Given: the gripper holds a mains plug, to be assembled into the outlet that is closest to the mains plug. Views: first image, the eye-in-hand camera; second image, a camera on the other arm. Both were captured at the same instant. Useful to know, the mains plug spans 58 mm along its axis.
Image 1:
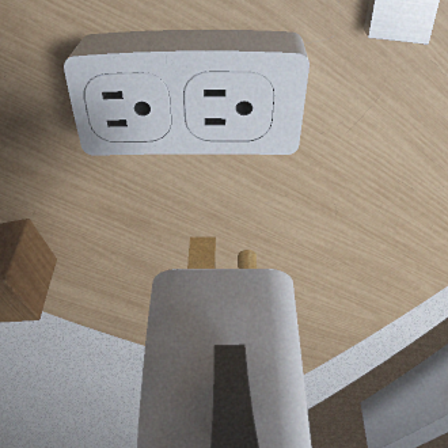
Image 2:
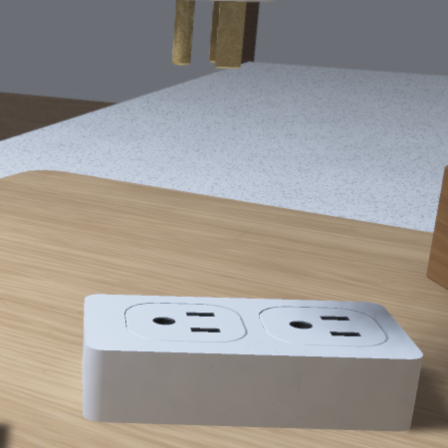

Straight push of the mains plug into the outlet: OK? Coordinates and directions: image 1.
Yes. It's lined up and straight, so guide it straight in.
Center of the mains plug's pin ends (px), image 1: [224, 254]
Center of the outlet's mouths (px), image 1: [228, 108]
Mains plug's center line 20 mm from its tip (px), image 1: [223, 321]
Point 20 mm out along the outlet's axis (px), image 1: [227, 138]
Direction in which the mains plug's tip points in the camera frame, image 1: [-0.08, -0.73, 0.68]
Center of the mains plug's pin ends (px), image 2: [204, 64]
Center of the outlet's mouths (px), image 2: [184, 321]
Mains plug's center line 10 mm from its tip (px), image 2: [207, 24]
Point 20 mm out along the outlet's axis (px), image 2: [190, 253]
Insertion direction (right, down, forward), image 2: [-0.02, 0.92, 0.38]
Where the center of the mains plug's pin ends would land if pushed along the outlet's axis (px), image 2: [184, 321]
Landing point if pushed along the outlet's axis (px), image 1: [228, 108]
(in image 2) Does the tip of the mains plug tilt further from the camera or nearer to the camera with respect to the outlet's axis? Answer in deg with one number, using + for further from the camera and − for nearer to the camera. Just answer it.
0
